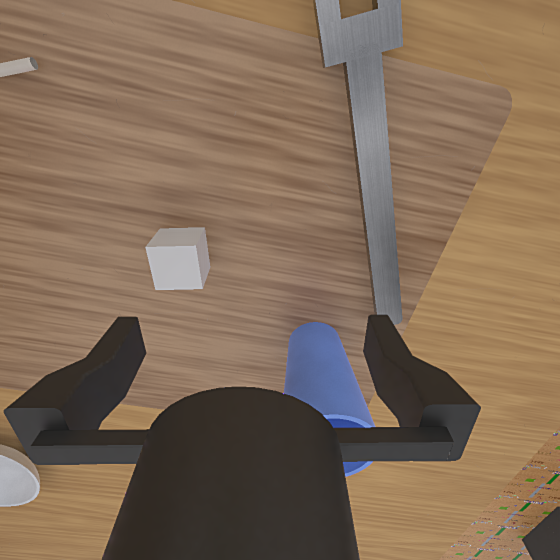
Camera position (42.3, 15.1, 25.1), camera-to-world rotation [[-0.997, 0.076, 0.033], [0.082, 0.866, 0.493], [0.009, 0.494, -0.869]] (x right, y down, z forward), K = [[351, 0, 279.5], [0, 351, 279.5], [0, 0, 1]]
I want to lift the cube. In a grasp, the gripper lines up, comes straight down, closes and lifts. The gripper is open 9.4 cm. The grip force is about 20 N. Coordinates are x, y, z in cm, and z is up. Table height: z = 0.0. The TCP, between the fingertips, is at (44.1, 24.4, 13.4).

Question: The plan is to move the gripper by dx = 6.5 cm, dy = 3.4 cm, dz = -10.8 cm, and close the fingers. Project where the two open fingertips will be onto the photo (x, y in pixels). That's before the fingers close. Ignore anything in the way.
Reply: (117, 286) and (244, 285)

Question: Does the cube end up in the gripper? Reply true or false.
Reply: true

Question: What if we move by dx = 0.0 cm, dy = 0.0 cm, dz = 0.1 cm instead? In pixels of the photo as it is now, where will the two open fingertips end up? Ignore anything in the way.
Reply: (141, 336) and (365, 334)

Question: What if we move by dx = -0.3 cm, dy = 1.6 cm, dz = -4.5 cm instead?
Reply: (182, 306) and (351, 305)

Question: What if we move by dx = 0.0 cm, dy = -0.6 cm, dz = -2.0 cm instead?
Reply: (153, 297) and (356, 296)

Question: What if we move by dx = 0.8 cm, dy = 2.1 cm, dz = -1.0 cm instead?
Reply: (145, 358) and (342, 357)

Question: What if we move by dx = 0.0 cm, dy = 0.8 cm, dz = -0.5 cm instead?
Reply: (151, 343) and (362, 341)

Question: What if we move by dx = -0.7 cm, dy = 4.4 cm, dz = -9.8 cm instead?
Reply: (214, 297) and (343, 296)

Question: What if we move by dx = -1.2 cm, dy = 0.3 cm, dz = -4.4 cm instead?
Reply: (192, 287) and (368, 286)

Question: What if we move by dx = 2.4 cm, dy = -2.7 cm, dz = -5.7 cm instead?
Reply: (119, 229) and (298, 228)
